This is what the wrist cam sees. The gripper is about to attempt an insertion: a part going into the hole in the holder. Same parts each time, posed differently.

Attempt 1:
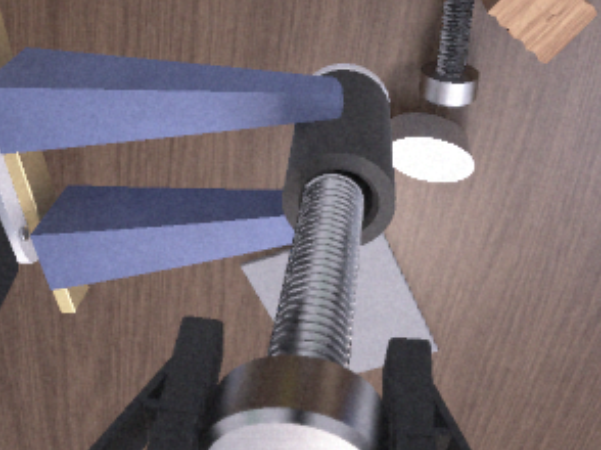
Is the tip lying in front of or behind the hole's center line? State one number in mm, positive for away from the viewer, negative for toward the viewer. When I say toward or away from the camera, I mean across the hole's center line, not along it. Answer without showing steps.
-2
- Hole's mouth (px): (338, 202)
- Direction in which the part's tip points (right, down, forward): [0.12, -0.39, 0.91]

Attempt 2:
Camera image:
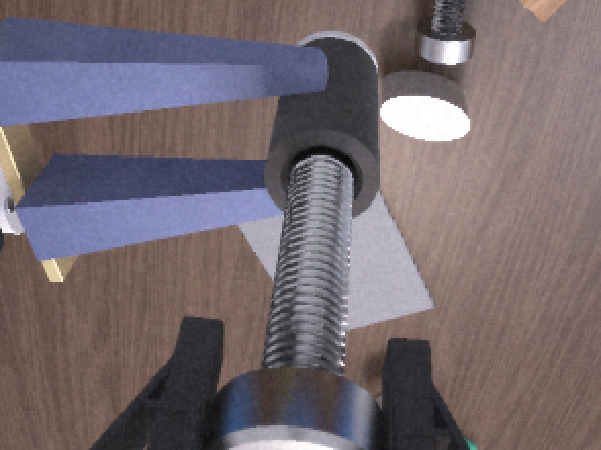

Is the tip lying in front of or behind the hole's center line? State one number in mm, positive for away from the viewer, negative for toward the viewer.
0
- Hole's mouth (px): (321, 179)
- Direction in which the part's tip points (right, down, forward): [0.08, -0.48, 0.87]

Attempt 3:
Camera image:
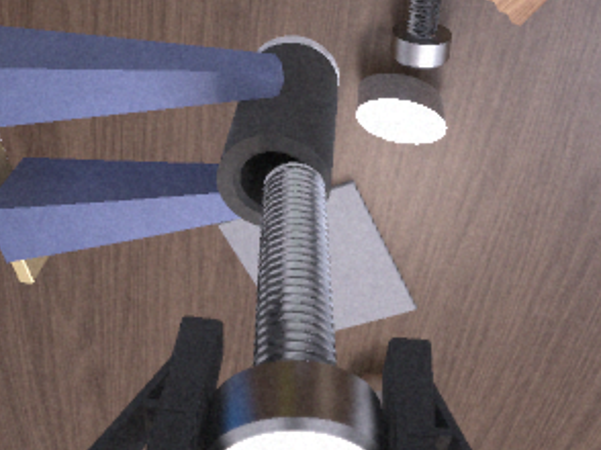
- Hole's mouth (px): (273, 183)
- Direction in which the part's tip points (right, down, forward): [-0.01, -0.44, 0.90]

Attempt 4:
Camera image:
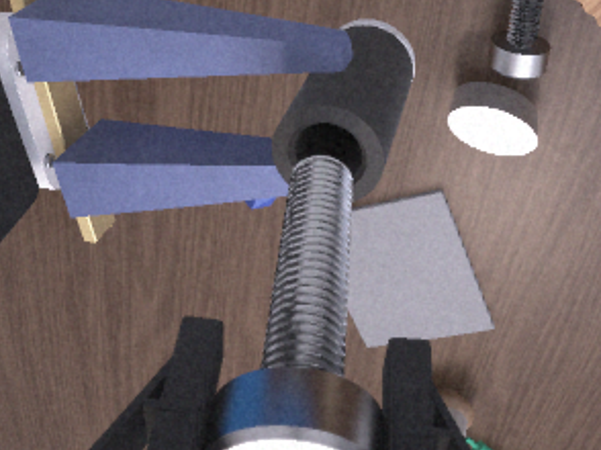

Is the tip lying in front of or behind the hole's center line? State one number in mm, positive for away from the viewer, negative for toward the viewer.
+4
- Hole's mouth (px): (326, 156)
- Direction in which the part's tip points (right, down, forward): [0.08, -0.48, 0.87]

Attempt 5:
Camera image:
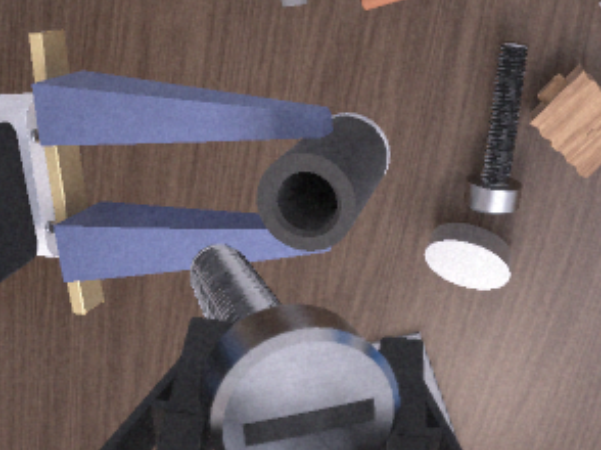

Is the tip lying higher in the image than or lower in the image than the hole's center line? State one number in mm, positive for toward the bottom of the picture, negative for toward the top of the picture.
+12
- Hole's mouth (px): (305, 203)
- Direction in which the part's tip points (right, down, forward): [-0.26, -0.04, 0.96]

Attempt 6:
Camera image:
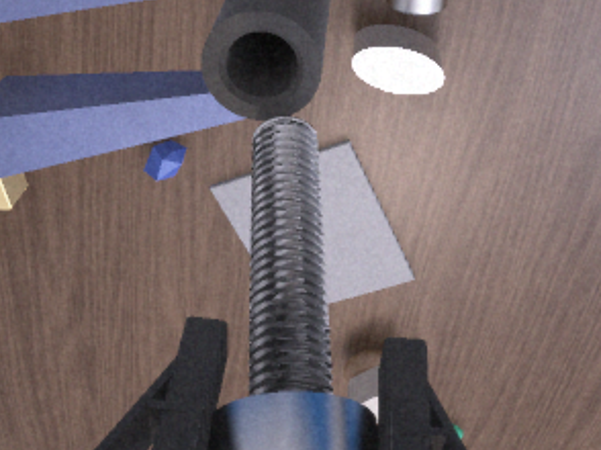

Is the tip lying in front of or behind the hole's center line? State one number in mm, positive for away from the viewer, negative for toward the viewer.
+13
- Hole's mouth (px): (260, 67)
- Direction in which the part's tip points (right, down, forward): [-0.03, -0.66, 0.75]

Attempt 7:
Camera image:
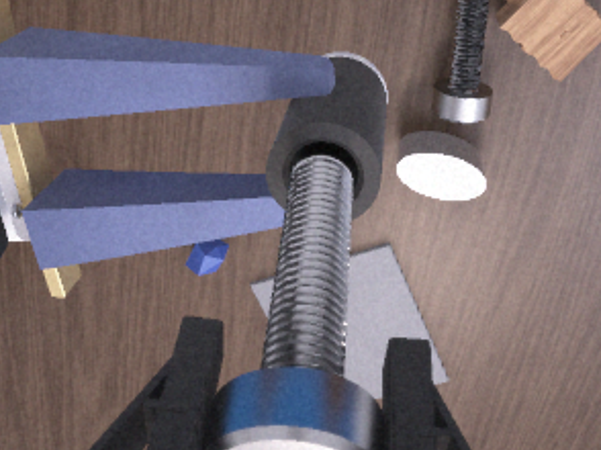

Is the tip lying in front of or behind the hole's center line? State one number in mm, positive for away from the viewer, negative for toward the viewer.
0
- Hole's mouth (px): (323, 176)
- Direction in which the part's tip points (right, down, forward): [0.08, -0.48, 0.87]

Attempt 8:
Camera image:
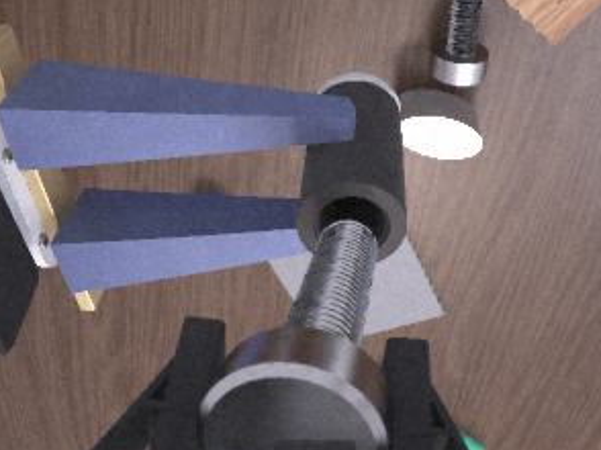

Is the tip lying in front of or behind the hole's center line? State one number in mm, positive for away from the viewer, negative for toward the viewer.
+2
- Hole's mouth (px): (351, 226)
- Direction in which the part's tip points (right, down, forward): [0.16, -0.17, 0.97]
